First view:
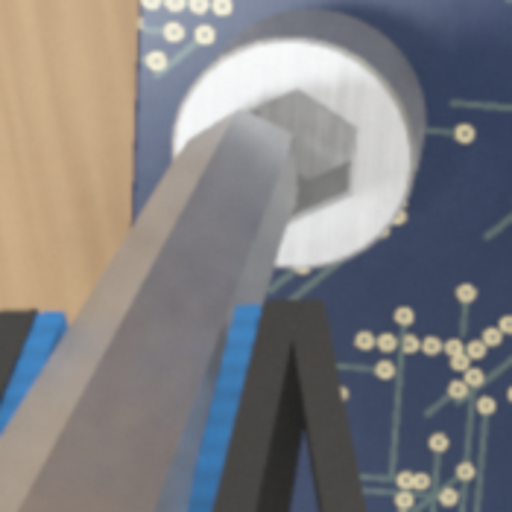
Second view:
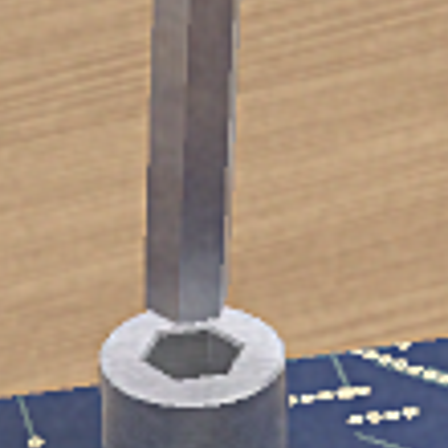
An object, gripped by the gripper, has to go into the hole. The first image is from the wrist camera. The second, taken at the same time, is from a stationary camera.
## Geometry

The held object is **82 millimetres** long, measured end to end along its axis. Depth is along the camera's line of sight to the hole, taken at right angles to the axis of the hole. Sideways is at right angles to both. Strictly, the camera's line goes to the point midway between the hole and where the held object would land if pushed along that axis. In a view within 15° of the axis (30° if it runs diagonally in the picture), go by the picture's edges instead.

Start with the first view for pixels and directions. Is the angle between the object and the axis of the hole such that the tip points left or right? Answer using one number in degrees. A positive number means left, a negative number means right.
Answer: +2
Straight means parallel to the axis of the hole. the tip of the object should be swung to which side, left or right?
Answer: right
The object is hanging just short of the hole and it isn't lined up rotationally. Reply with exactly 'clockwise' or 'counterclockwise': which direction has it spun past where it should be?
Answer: counterclockwise
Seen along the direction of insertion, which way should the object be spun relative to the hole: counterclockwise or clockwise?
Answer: It should be spun clockwise.
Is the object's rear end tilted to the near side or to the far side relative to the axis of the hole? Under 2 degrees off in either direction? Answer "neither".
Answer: Near side
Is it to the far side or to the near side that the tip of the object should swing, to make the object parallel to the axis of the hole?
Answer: Near side
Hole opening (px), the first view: (293, 156)
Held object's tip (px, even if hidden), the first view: (243, 164)
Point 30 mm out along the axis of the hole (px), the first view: (220, 296)
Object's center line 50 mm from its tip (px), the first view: (120, 430)
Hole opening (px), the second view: (192, 351)
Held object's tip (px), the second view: (186, 304)
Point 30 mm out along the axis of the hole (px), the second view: (186, 73)
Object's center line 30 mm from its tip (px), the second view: (195, 31)
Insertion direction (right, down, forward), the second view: [0.01, 0.85, 0.53]
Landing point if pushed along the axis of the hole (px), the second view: (186, 335)
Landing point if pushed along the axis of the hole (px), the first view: (251, 151)
